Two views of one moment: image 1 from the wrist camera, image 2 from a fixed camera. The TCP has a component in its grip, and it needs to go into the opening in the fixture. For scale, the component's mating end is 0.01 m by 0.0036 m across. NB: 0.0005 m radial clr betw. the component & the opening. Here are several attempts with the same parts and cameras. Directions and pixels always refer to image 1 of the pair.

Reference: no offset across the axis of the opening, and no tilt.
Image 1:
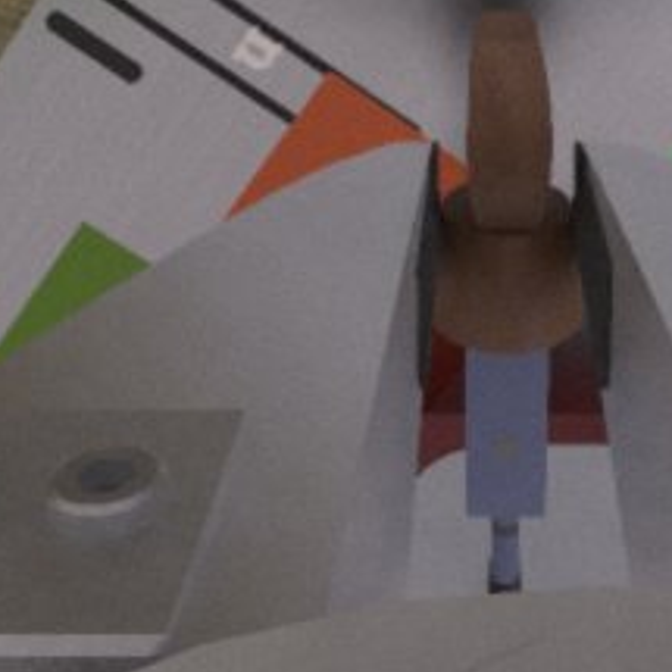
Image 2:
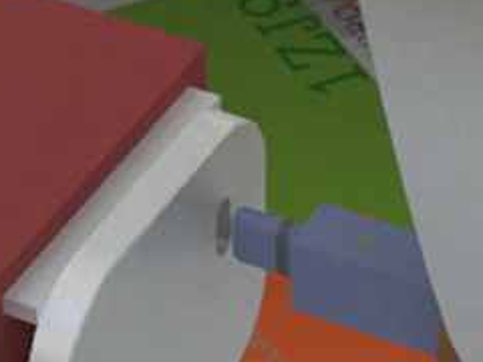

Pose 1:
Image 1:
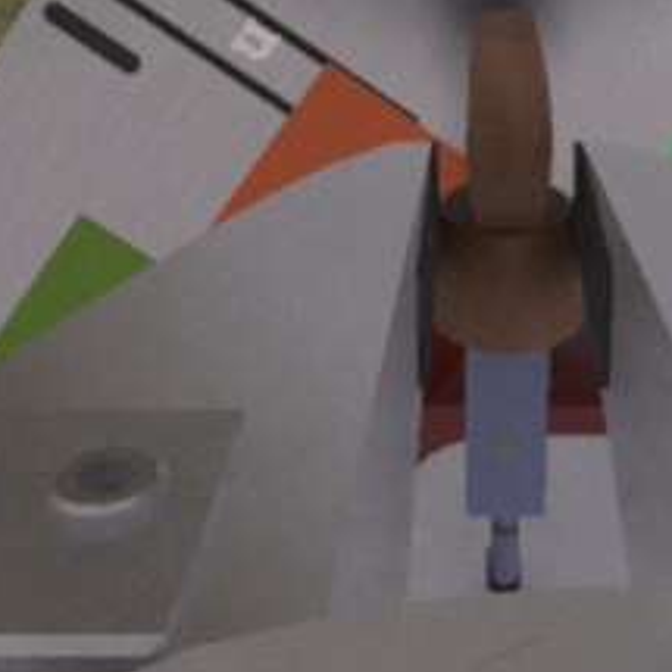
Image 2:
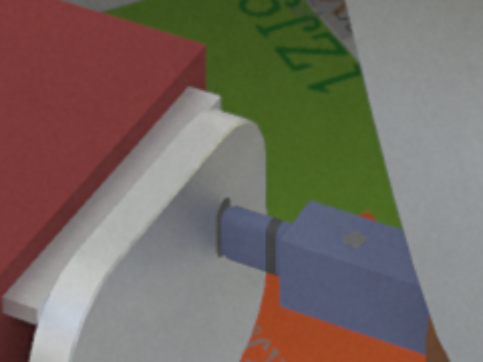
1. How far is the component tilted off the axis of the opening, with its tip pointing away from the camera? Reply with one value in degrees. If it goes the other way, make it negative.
0
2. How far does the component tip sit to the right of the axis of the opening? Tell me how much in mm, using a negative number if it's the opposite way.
0
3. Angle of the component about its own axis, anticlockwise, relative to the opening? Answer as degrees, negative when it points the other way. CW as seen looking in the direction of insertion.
0
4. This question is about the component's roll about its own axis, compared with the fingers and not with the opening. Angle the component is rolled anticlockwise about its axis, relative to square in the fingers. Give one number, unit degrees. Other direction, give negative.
0
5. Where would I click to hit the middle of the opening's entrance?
(503, 567)
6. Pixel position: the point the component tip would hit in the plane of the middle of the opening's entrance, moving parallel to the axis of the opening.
(504, 566)
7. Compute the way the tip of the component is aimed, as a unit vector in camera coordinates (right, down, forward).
[0.00, 0.97, 0.26]

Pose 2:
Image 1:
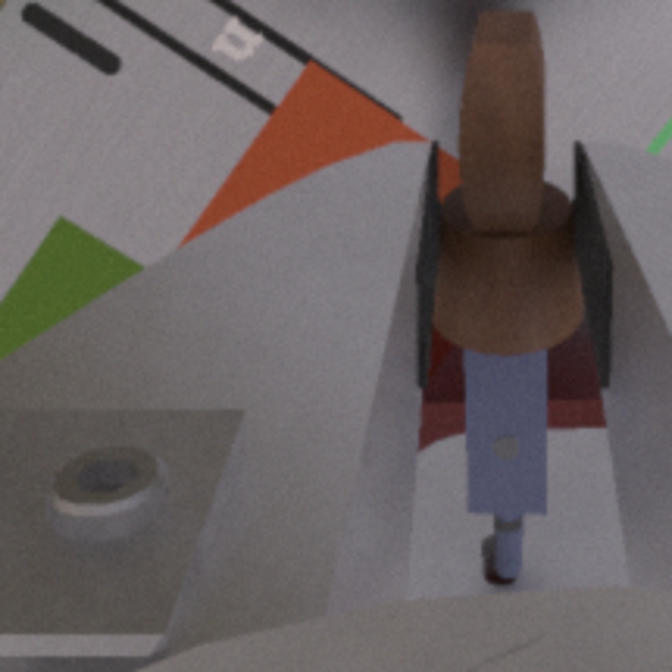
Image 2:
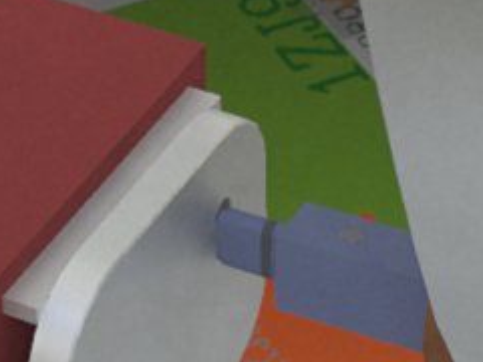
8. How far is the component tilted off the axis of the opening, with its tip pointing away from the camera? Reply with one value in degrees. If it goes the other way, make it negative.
2
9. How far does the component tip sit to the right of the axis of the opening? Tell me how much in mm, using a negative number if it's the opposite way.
1
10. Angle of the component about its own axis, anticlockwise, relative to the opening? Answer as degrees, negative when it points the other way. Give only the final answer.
-6
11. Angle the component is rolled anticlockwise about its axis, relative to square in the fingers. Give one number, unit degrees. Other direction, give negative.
-3
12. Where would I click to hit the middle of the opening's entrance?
(499, 559)
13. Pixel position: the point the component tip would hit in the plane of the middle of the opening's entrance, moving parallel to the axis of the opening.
(509, 558)
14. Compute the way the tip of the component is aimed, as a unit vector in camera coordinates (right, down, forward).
[0.01, 0.96, 0.28]

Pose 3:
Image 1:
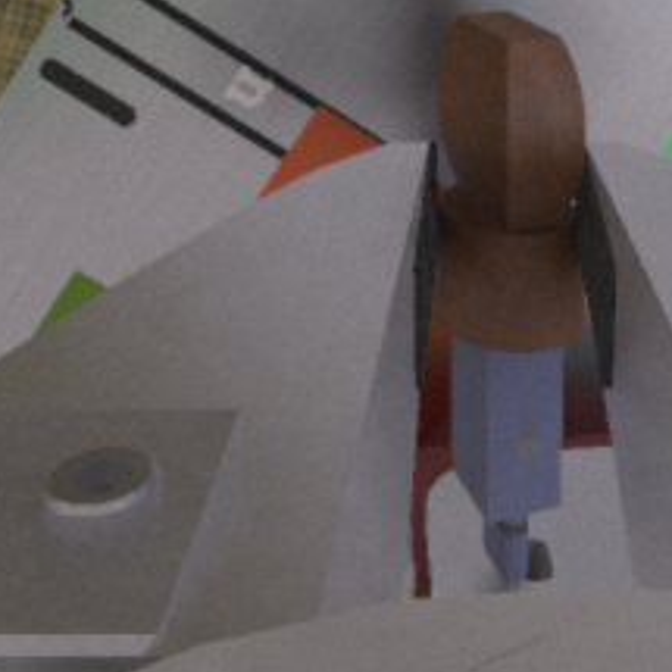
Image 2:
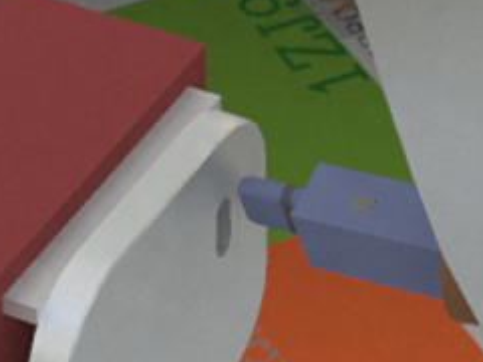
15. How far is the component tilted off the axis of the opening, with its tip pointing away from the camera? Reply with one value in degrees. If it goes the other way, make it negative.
7
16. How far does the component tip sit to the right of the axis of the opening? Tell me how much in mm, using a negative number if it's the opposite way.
-4
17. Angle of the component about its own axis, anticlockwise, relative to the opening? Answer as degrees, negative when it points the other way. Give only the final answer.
17
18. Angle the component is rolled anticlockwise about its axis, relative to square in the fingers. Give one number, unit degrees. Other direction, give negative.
22
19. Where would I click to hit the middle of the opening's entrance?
(534, 559)
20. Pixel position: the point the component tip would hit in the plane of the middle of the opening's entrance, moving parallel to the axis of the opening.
(505, 574)
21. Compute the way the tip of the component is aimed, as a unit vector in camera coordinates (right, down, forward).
[0.00, 0.97, 0.26]

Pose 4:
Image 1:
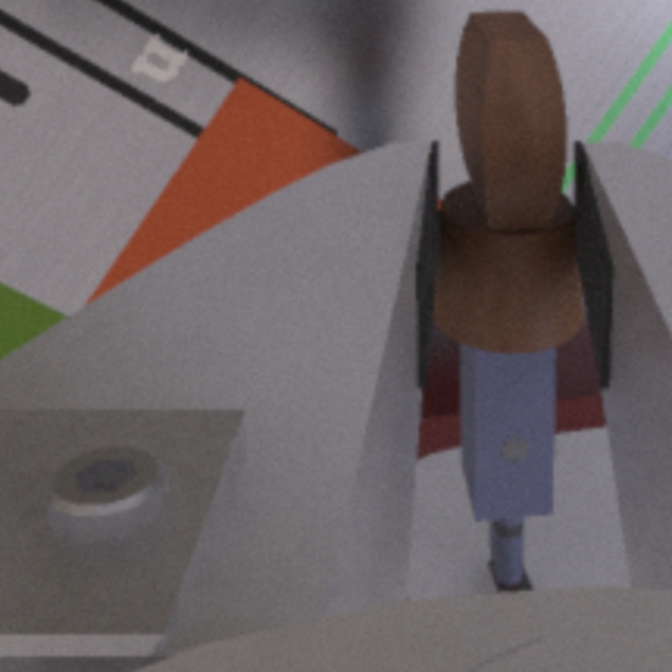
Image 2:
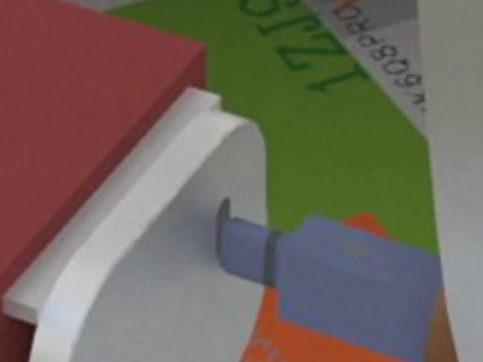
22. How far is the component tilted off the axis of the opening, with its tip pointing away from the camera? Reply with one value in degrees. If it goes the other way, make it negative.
0
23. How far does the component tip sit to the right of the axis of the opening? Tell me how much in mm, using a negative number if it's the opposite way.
-1
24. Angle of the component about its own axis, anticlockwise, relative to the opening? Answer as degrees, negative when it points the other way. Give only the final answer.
-5
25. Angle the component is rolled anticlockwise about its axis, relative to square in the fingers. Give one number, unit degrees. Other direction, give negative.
9
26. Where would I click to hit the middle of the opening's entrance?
(511, 579)
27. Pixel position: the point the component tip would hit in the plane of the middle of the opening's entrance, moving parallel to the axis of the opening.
(505, 565)
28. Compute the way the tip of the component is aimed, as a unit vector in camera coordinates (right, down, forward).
[0.00, 0.97, 0.25]
